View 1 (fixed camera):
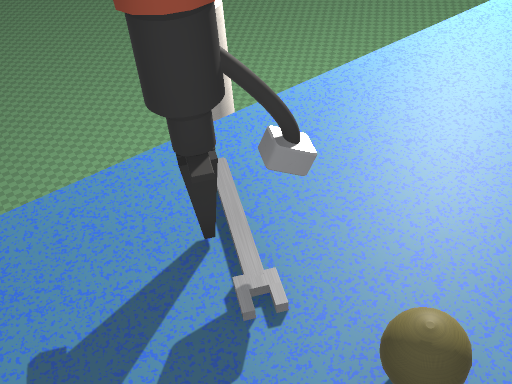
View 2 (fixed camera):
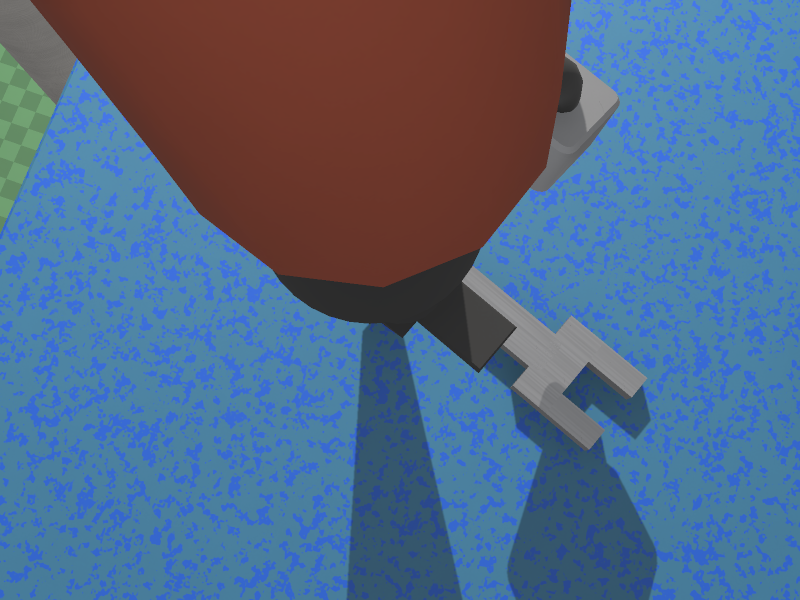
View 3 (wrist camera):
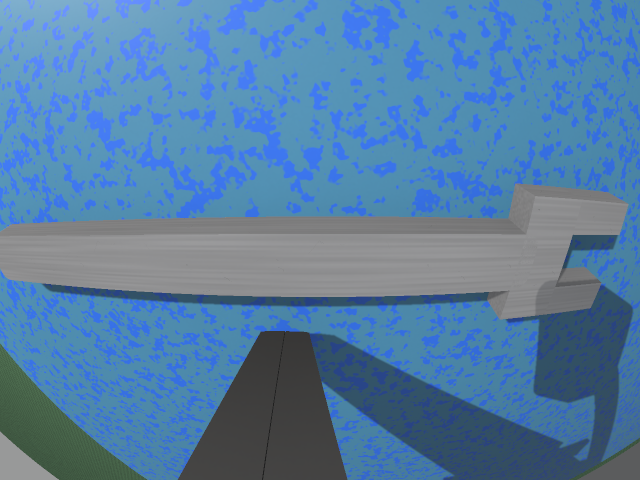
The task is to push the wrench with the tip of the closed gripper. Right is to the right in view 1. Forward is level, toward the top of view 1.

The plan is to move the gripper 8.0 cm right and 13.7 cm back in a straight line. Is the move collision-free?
No
